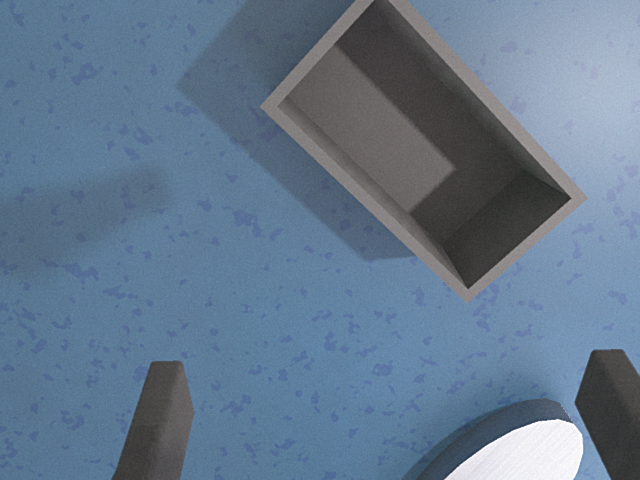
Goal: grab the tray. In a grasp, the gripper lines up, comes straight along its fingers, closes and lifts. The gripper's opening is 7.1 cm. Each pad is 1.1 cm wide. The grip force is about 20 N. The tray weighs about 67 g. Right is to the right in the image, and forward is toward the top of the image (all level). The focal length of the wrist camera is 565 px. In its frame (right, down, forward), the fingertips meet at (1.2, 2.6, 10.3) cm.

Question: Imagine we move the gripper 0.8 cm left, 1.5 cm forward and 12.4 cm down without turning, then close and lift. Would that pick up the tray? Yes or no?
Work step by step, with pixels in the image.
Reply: Open fingertips: (236, 168) and (423, 162)
Their height above the table: 2.6 cm
Way in: clear.
The fingers overlap it by 2.7 cm from their tips.
Width at the pads: 2.1 cm
Once gripped, the pads press on it head-on.
Weight: about 67 g
Center of mass: (414, 139)
The pads can hold that.
Answer: Yes
